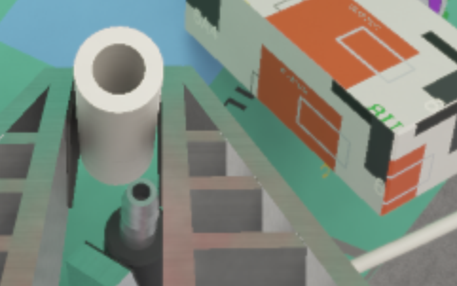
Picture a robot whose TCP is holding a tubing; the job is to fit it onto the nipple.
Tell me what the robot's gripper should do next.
Tilt the tubing's rear end 12° away from the camera, pivoting on its leading end. Shift the tubing 4.6 mm right and 3.0 mm away from the camera. Then slide it straight on.
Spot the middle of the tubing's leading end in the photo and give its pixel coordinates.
(116, 148)
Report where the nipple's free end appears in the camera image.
(141, 191)
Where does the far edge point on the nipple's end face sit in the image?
(142, 177)
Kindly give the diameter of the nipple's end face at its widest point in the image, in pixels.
30
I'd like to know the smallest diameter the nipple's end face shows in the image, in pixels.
28
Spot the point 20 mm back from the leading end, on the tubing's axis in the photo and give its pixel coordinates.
(117, 108)
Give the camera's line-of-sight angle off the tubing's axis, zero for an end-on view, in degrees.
16
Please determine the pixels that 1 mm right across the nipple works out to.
5.8
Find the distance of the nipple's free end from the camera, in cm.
21.4 cm
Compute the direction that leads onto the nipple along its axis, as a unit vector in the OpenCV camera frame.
[-0.06, 0.68, 0.73]
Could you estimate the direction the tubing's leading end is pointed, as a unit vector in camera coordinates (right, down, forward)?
[-0.04, 0.51, 0.86]
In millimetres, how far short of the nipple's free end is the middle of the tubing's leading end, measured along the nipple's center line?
20.2 mm
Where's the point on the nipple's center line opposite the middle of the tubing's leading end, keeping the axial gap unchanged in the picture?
(146, 133)
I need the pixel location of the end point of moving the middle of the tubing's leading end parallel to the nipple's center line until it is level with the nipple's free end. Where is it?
(113, 206)
